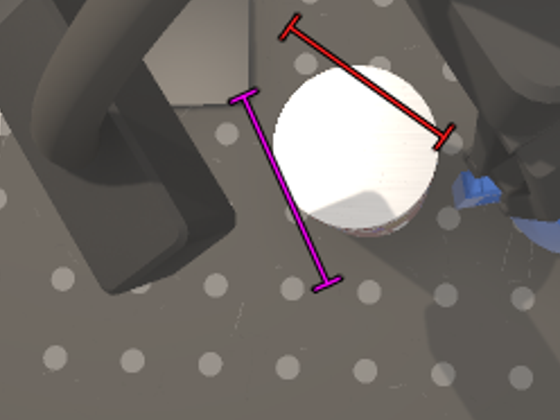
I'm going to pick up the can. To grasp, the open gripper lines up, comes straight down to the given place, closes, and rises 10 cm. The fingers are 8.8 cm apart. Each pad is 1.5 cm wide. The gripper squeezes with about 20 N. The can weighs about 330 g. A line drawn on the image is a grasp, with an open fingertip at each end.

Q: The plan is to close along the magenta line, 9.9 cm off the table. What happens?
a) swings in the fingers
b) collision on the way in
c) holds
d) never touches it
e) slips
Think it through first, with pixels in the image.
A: Open fingertips: (243, 96) and (327, 283)
Way in: clear.
The fingers overlap it by 2.3 cm from their tips.
They meet a corner or a slope.
That's too steep for friction to hold.
Answer: e
